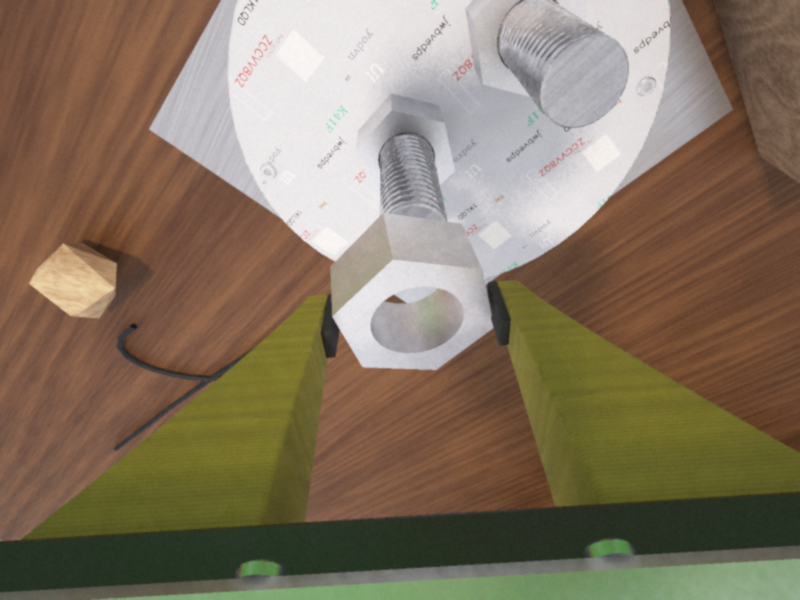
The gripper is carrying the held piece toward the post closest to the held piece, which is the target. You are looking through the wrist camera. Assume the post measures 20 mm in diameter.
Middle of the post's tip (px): (414, 234)
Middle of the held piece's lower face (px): (405, 273)
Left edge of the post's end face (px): (382, 237)
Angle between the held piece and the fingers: 11°
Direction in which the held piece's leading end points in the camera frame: [-0.15, -0.68, 0.72]
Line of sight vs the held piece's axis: 40°
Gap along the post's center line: 19 mm
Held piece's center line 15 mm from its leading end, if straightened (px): (408, 316)
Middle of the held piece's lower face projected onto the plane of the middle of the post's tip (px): (402, 229)

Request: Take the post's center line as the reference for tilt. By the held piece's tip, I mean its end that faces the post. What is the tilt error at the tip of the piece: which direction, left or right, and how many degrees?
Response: Left, 6°

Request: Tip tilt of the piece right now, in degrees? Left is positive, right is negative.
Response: +6°

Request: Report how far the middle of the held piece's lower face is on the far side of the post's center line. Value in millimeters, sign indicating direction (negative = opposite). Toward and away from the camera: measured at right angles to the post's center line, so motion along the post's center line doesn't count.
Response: -2

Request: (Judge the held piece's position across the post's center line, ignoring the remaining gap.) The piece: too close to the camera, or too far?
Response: Too close
